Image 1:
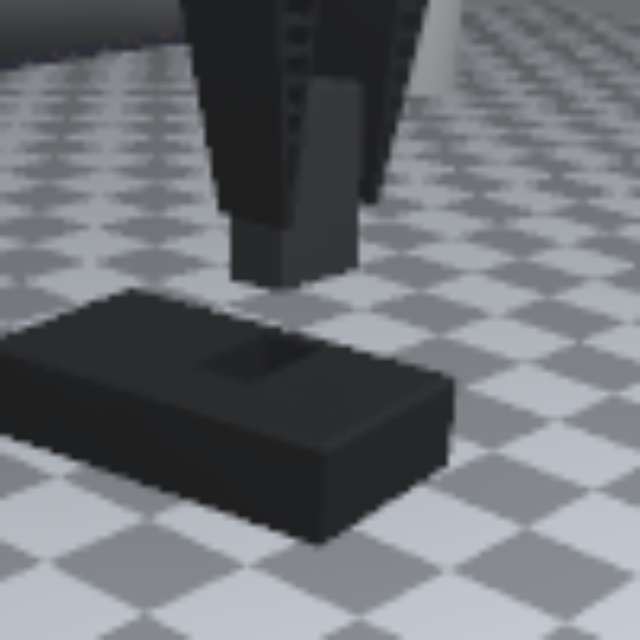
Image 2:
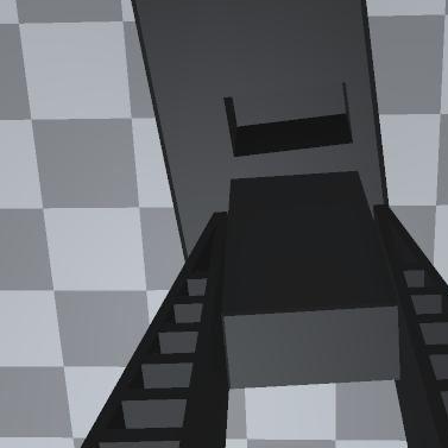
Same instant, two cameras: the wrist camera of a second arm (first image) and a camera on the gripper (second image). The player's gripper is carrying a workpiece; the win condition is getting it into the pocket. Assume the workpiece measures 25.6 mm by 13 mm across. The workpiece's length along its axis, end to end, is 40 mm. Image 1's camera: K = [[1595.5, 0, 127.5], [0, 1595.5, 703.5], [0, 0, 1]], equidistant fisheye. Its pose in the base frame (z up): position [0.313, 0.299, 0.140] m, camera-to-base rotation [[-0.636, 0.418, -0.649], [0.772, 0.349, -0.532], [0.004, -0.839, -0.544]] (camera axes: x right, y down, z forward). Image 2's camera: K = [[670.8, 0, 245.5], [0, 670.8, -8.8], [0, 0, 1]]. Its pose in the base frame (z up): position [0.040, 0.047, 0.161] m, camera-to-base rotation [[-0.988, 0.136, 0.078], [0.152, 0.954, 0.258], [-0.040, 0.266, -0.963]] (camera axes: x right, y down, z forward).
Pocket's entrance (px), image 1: [257, 357]
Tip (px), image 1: [294, 276]
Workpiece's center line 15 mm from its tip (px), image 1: [296, 205]
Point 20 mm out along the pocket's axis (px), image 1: [260, 268]
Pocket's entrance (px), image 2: [288, 120]
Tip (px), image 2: [295, 203]
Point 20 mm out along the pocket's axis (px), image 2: [290, 165]
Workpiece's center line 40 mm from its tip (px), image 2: [312, 346]
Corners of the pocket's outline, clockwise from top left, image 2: [223, 97], [345, 82], [353, 143], [233, 157]
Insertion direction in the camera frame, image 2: [0.04, -0.27, 0.96]
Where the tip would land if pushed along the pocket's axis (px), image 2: [293, 153]
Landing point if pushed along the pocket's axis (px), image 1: [290, 366]
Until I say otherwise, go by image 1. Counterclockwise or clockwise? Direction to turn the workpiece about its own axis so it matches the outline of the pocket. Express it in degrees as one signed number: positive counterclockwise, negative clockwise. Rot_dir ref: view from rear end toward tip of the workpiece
4
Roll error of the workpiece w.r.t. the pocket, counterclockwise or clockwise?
Clockwise
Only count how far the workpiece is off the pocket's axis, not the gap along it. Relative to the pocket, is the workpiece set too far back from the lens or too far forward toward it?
Too far forward toward the lens, 5 mm.
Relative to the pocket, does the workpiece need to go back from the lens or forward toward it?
Back from the lens, 5 mm.
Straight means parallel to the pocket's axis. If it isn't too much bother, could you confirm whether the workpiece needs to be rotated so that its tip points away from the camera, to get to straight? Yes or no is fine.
Yes
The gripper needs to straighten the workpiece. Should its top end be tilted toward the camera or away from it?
toward
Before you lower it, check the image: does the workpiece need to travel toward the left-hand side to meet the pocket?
Yes
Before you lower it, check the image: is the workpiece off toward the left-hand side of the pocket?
No
